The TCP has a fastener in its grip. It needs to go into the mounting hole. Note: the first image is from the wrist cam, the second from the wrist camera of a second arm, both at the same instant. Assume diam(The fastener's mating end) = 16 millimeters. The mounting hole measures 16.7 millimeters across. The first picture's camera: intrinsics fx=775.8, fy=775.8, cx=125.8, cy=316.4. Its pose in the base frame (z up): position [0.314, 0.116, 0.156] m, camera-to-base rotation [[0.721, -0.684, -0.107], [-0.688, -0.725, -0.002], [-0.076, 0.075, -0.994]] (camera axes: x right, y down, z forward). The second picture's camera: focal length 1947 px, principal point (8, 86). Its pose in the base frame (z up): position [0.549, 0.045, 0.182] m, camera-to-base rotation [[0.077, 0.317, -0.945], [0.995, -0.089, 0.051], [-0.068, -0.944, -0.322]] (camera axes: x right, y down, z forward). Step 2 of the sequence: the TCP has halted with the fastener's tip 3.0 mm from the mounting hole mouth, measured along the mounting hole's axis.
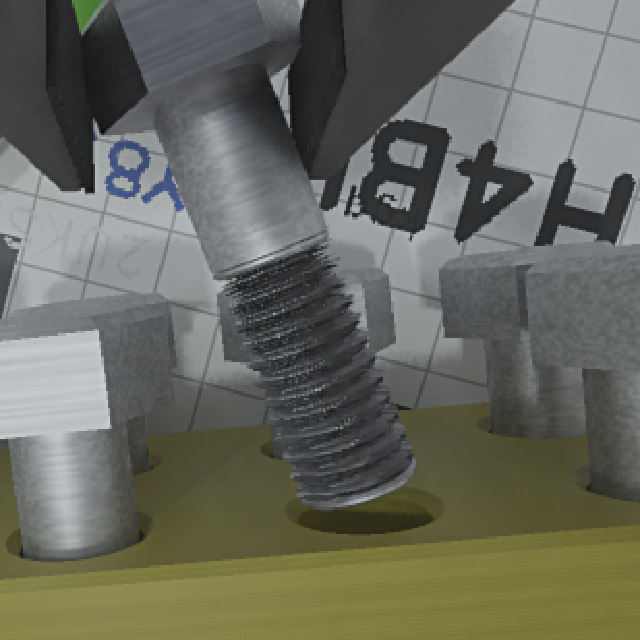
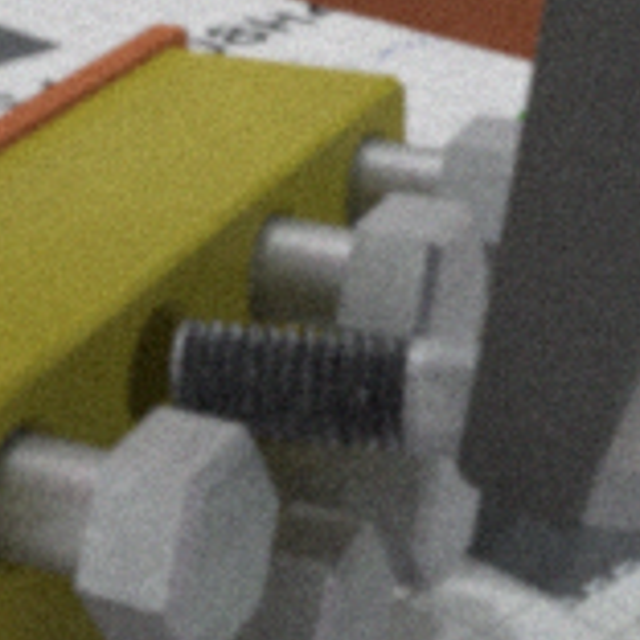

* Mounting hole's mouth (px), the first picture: (362, 506)
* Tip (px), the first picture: (358, 484)
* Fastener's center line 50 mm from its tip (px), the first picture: (217, 118)
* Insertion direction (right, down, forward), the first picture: [0.12, 0.99, 0.07]
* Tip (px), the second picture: (181, 375)
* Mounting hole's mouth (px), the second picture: (162, 369)
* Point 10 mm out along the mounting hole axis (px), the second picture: (227, 384)
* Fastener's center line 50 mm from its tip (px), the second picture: (558, 408)
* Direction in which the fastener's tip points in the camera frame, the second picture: [-0.95, -0.04, 0.30]
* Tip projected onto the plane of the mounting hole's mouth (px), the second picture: (162, 370)
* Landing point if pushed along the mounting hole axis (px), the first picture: (361, 506)
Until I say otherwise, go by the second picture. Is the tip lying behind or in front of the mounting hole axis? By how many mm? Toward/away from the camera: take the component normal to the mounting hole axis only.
0 mm
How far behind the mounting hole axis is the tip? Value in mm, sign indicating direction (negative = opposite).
0
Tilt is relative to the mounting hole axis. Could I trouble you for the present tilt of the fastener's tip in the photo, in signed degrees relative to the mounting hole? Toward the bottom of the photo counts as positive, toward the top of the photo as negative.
+7°
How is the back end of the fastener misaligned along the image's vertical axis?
Tilted up
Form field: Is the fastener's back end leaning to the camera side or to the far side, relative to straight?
The back end leans 13° to the far side.
